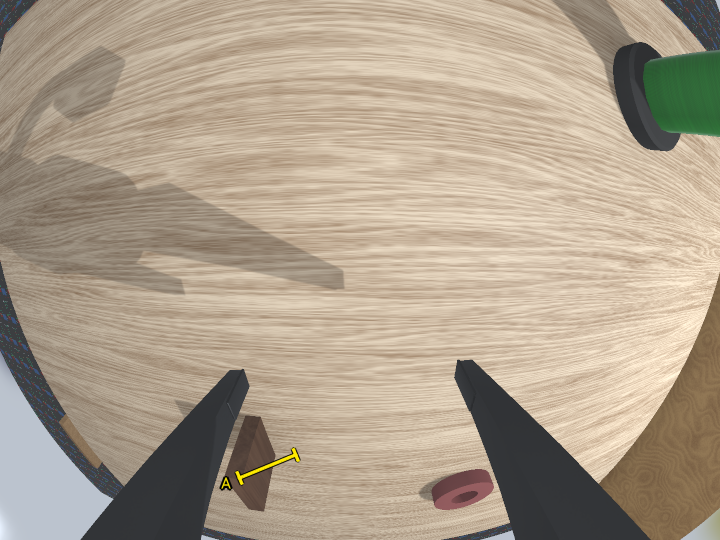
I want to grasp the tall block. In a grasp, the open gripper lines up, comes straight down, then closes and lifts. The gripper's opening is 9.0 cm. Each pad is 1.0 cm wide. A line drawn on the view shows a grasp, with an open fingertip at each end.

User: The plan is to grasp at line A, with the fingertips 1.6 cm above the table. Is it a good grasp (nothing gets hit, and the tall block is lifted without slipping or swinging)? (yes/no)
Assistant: no
